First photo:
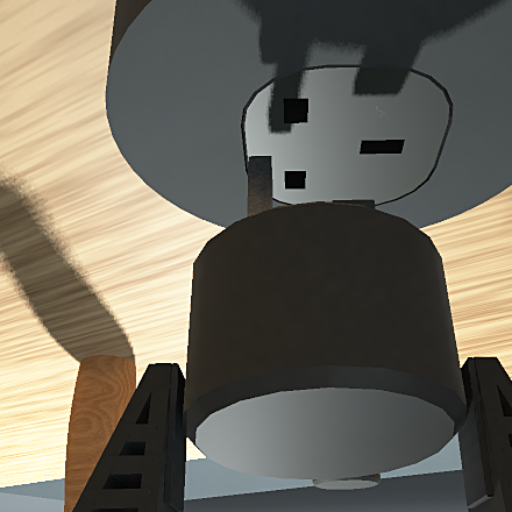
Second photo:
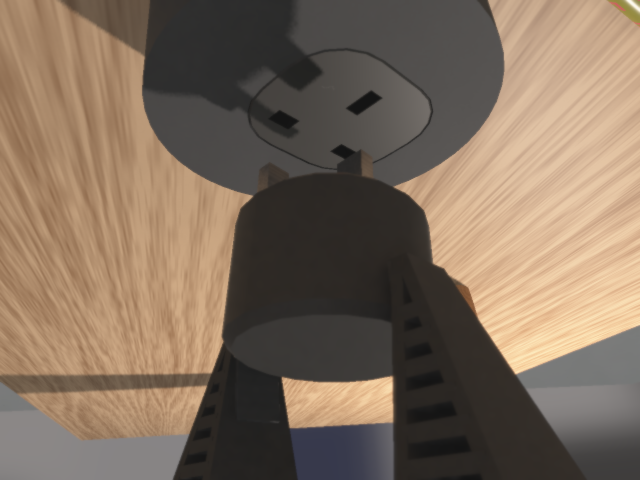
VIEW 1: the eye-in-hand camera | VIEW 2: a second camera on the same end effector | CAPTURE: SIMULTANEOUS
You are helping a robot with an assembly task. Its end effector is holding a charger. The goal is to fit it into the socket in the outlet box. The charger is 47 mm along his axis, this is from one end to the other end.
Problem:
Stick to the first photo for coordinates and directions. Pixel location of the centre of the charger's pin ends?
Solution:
x=313, y=205
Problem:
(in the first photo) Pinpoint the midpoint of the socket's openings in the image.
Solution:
x=343, y=147
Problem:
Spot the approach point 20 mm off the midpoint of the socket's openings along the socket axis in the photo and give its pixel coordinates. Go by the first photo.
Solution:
x=349, y=236
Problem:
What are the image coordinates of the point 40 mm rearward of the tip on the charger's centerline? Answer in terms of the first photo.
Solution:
x=322, y=399
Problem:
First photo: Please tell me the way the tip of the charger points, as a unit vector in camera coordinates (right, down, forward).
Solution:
[-0.02, -0.85, 0.52]
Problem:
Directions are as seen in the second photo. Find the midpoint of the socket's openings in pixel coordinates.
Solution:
x=341, y=118
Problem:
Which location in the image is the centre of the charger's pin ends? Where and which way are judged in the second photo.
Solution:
x=332, y=172
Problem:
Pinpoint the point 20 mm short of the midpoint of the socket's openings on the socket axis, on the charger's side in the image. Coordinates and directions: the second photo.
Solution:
x=350, y=186
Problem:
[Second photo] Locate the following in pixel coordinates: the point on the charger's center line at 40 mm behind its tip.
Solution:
x=331, y=322
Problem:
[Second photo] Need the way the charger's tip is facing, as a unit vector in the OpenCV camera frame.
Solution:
[0.01, -0.84, 0.54]
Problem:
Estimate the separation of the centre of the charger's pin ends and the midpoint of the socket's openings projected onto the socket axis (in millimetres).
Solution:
12.2 mm
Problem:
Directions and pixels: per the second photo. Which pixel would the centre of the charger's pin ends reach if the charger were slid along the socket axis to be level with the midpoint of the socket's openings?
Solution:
x=328, y=133
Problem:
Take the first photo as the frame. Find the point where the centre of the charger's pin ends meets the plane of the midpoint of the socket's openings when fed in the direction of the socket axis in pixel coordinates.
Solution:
x=311, y=153
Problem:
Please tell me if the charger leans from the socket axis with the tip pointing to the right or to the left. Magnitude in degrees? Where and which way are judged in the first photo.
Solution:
left, 1°
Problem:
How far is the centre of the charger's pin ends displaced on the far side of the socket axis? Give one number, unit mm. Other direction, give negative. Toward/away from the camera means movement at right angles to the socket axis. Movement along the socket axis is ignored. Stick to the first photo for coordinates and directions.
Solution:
1.1
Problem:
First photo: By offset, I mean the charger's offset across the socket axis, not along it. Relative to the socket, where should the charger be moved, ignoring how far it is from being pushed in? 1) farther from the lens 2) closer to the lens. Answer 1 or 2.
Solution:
2
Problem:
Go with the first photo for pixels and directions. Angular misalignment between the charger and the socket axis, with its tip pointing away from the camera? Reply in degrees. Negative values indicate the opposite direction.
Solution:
8
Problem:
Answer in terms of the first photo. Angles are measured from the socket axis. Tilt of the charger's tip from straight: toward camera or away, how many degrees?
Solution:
Away, 8°
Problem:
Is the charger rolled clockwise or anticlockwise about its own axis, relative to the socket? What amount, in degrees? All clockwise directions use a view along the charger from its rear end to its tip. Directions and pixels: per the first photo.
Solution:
0°
